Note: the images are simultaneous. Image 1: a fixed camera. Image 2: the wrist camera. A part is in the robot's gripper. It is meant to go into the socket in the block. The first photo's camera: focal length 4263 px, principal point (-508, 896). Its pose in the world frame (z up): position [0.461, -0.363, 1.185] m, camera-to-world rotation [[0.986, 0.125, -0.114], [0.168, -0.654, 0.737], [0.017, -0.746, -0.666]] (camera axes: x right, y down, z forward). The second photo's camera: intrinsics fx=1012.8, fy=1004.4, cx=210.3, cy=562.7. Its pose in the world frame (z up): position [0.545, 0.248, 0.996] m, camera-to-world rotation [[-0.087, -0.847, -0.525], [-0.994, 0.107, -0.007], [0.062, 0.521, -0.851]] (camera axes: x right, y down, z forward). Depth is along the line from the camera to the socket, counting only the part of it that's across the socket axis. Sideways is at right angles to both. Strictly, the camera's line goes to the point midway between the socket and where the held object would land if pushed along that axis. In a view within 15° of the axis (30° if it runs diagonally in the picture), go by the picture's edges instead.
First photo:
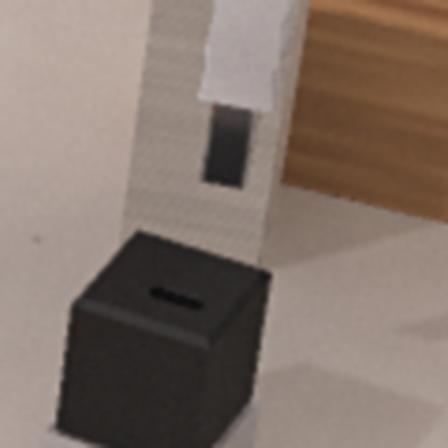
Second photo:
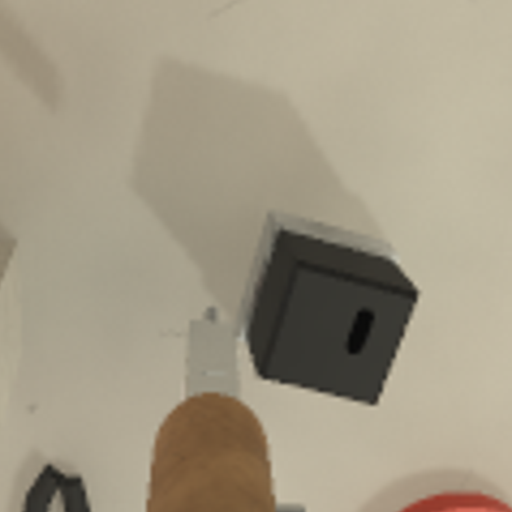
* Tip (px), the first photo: (222, 183)
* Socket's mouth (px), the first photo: (176, 297)
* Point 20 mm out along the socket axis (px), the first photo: (192, 189)
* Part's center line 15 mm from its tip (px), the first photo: (237, 99)
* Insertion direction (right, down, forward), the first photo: [-0.02, 0.75, 0.67]
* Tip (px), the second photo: (210, 326)
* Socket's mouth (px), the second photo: (360, 331)
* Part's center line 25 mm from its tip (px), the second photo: (210, 372)
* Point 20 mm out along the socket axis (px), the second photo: (381, 368)
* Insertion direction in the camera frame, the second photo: [-0.06, -0.52, 0.85]
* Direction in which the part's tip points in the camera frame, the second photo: [0.00, -0.51, 0.86]
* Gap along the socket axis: 0.4 cm
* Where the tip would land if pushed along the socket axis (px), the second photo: (209, 319)
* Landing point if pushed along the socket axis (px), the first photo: (219, 205)
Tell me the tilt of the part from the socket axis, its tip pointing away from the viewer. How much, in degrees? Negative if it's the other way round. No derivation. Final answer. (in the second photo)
2
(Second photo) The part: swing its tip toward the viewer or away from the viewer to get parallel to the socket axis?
Toward
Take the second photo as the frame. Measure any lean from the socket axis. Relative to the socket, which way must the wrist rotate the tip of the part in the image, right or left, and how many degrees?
Left, 3 degrees
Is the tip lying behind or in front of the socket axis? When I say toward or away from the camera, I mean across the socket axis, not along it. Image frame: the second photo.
In front
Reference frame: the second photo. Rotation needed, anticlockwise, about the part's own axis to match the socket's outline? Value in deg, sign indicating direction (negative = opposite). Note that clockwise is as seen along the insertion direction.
-13
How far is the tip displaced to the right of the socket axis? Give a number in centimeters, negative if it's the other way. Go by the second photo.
-2.5
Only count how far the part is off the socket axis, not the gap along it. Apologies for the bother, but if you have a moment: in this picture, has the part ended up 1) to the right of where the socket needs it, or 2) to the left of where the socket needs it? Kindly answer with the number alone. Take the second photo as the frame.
2
